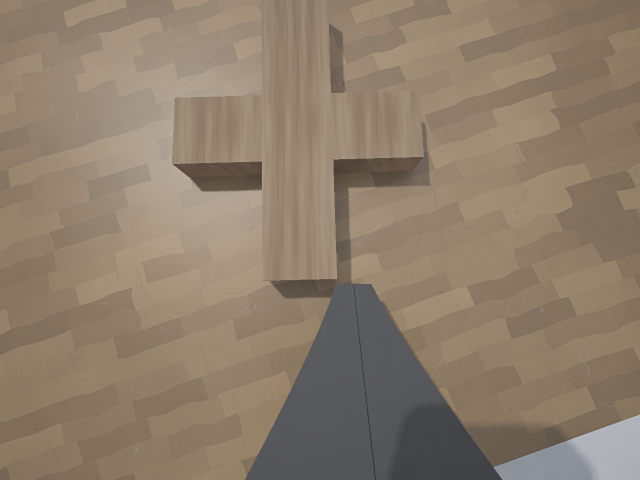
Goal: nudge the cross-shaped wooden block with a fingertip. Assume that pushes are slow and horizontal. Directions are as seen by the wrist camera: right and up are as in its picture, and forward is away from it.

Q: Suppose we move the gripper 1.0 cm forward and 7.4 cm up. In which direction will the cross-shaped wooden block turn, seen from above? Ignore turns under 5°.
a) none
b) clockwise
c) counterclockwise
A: c
